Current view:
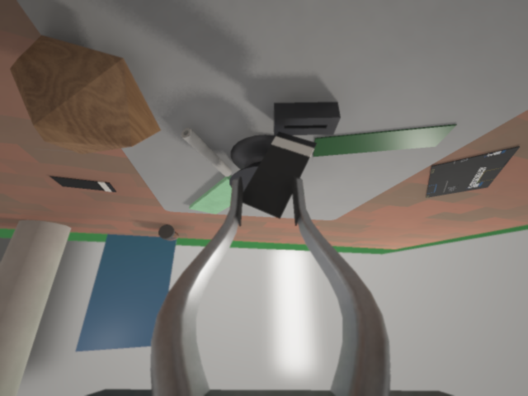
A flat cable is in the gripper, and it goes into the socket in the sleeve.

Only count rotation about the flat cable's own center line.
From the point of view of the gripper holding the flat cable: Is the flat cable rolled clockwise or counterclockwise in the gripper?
Counterclockwise
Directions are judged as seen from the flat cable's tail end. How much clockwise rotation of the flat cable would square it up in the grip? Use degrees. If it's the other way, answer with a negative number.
+5
